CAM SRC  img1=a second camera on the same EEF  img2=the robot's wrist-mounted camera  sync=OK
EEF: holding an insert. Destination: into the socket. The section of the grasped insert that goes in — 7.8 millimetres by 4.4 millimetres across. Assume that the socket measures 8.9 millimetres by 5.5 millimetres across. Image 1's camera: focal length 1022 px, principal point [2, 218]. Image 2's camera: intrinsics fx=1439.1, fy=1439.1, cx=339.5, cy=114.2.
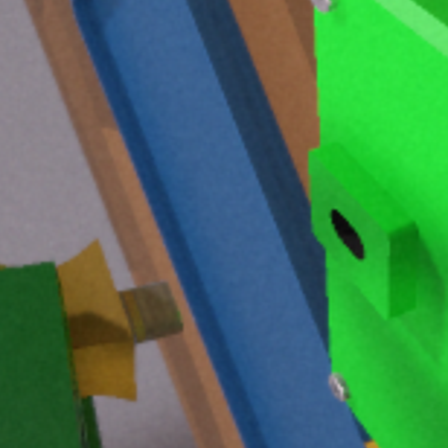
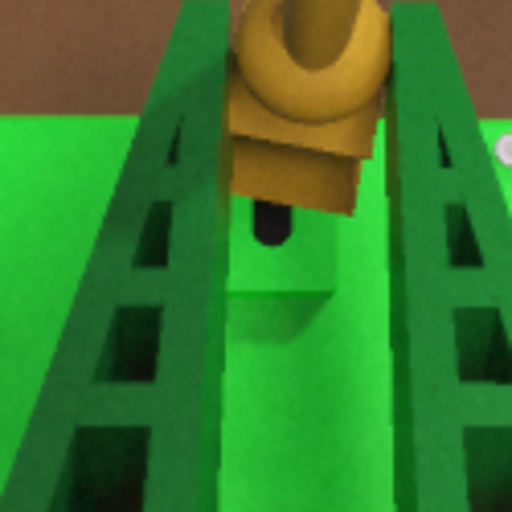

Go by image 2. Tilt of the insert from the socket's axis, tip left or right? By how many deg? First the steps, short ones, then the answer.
Tip at [290, 164]
30 mm back along its center line: [317, 28]
If it were straight, that would be at [287, 54]
The difference has a component of 31.7 px right
At about 10.73 px/mm, that's 31.7 / 10.73 = 3.0 mm
Its tail end leans asin(3.0 / 30) = 6° that way, so its tip points left
So: 6 degrees left
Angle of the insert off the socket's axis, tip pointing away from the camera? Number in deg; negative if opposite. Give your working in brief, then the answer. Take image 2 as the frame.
If it were straight, the insert would be seen about 20° from end-on
It's seen about 26° from end-on
Its tail end leans 26 - 20 = 6° away from the camera, so its tip points towards the camera
So: -6
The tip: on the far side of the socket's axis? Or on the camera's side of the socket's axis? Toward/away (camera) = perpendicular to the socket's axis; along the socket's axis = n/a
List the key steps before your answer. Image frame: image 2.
Image 2: tip at [290, 164], socket at [272, 214]
Image 1: tip at [174, 306], socket at [347, 234]
Let g be the gap along the axis, d the offset away from image 2's camera, and s the offset to the right in image 2
s ≈ 2.4 mm
In image 2 it looks 5.4 mm out along the axis: 0.31 g + 0.95 d - 0.02 s = 5.4
In image 1 it looks 23.7 mm out along the axis: 0.94 g + 0.24 d - 0.24 s = 23.7
Solving: g = 26.6 mm, d = -2.9 mm
So: camera's side
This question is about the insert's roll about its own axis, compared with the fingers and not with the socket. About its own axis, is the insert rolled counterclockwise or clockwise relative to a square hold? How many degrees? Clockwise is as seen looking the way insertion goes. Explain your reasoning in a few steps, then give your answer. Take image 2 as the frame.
Across its tip, its midline runs from [271, 161] to [309, 168]
Square in the fingers, that would run from [270, 163] to [309, 165]
So it's rolled about 9° clockwise
So: 9 degrees clockwise
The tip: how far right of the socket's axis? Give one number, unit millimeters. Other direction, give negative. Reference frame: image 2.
+2.4
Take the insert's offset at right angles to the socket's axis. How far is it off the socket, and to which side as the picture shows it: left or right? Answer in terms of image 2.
2.4 mm to the right
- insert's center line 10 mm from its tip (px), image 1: [100, 324]
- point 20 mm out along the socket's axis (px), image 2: [268, 161]
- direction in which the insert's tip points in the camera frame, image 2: [-0.11, 0.46, 0.88]
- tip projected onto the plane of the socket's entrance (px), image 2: [292, 234]
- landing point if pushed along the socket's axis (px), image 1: [357, 233]
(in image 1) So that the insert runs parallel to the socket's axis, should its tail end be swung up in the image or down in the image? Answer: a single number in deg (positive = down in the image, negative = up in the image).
+8
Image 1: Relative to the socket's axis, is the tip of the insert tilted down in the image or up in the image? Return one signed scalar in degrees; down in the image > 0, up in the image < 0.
+8
